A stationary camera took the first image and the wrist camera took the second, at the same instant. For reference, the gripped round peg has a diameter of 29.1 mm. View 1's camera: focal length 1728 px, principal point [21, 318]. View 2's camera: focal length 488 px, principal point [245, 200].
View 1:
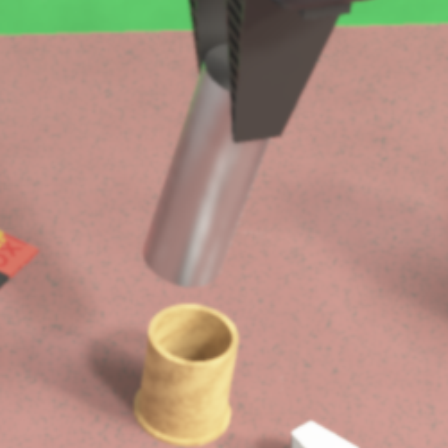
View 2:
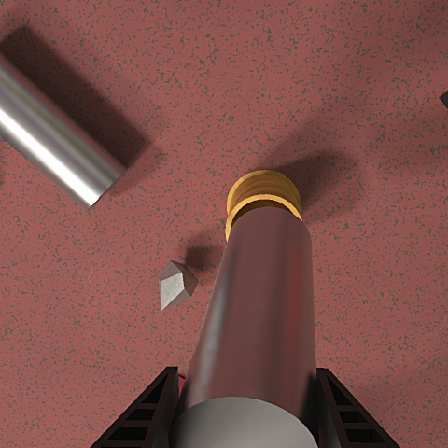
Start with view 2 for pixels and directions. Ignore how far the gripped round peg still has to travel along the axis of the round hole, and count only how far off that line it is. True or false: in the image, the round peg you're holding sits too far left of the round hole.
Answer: False
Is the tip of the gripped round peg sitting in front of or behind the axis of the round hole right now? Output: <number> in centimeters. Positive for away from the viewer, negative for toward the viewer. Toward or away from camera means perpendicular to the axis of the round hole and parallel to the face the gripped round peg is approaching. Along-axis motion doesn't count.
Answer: -0.84
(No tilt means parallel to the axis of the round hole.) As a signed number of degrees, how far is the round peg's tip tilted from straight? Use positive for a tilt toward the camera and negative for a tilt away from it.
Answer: +6.9°
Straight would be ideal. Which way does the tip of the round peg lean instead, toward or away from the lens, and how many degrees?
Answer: Toward the lens, 6.9°
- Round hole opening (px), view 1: [193, 334]
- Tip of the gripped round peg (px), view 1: [182, 258]
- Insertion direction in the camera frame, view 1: [-0.05, 0.73, 0.68]
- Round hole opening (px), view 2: [264, 232]
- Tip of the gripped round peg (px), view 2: [269, 245]
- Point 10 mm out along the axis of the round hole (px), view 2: [264, 240]
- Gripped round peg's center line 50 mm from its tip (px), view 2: [257, 337]
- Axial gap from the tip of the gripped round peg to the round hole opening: 3.79 cm
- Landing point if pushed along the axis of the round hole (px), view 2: [267, 213]
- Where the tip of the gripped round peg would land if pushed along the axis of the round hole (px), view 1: [170, 335]
